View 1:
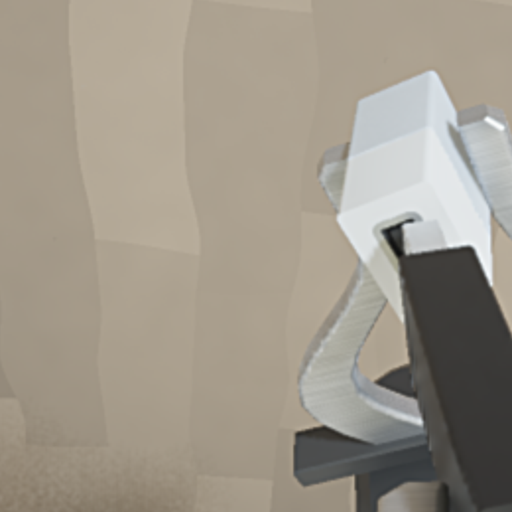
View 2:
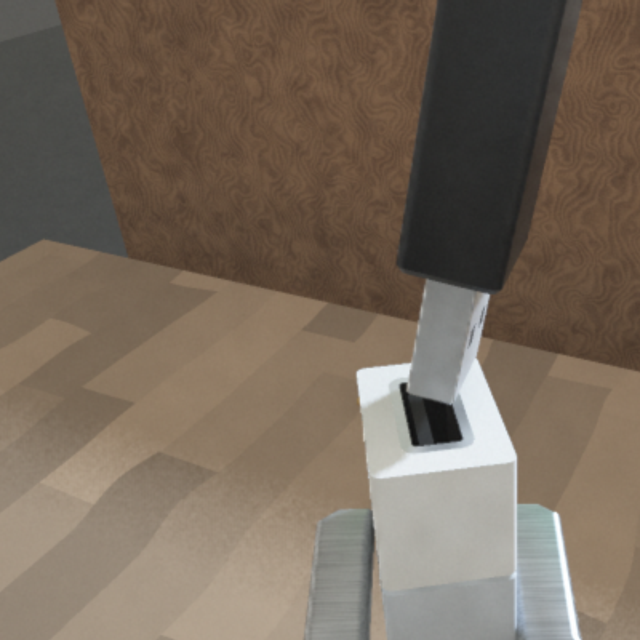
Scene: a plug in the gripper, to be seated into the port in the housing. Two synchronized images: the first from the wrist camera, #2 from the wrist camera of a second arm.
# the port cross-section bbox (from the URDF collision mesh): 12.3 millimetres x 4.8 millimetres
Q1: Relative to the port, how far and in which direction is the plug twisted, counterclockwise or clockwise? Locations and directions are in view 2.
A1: It's twisted 21° clockwise.
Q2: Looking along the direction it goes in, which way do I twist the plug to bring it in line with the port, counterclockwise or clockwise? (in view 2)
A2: Twist it 21° counterclockwise.
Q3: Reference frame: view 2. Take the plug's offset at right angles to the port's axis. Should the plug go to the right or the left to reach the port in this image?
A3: The left
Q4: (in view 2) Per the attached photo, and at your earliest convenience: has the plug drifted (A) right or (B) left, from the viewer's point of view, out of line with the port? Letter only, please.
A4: A
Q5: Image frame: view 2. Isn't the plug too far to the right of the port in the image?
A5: Yes
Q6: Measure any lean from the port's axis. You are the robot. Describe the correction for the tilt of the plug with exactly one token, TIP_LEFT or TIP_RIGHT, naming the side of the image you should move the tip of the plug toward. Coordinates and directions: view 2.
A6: TIP_RIGHT
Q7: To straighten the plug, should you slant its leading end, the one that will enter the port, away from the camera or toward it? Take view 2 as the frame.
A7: away
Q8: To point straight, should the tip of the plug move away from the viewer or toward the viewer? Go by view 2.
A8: away
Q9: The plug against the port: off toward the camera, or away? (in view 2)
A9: away
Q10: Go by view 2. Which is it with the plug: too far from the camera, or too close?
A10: Too far from the camera, 1.4 mm.
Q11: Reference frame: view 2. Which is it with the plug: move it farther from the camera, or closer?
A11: Move it closer to the camera, 1.4 mm.
